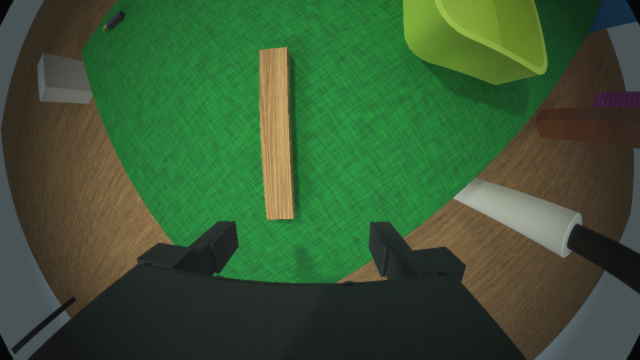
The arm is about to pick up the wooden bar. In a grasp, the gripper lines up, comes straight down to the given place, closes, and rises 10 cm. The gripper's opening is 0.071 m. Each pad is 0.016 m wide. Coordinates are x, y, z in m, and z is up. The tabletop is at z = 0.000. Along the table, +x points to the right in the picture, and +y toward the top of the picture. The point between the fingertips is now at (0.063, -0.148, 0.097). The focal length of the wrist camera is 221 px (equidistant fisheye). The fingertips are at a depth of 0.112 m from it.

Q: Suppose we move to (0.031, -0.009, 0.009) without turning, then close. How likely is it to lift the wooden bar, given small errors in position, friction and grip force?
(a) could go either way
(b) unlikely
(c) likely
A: a

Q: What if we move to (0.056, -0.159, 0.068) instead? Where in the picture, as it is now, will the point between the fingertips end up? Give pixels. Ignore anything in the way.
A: (295, 233)

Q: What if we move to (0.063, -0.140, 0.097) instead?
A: (301, 221)

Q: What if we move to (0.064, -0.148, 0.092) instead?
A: (304, 231)
